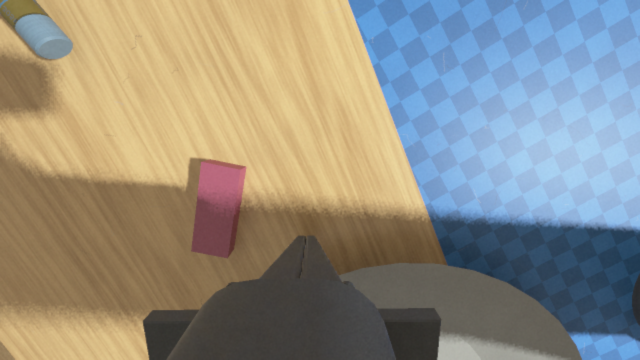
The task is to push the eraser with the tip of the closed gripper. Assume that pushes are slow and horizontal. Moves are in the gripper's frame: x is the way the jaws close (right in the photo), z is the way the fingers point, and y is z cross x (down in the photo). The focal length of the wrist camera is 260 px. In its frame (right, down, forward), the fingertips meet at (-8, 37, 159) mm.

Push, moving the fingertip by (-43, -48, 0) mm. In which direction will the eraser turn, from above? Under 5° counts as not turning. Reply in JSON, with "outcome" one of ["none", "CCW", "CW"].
{"outcome": "CCW"}

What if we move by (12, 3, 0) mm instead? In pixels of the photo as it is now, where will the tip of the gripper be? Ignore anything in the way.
(326, 244)
